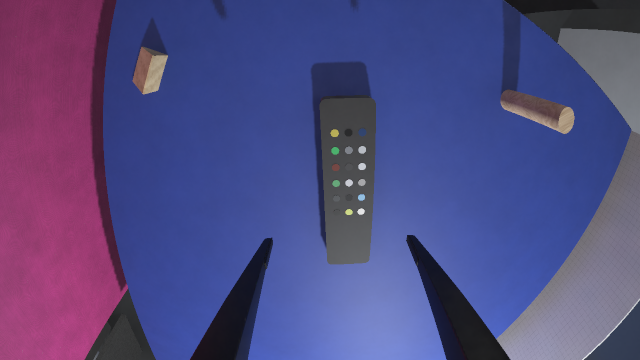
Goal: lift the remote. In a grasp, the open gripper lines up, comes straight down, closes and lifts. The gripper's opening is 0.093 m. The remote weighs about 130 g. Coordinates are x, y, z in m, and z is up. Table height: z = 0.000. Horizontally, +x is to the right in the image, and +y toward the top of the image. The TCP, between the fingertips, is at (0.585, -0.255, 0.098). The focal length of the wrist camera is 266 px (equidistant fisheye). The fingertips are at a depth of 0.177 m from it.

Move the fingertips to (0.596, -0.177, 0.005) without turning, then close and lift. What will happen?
It's held firmly, and lifts cleanly.

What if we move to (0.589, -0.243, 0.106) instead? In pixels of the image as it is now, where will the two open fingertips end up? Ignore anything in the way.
(275, 233) and (418, 230)

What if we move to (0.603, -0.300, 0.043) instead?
(305, 242) and (401, 239)
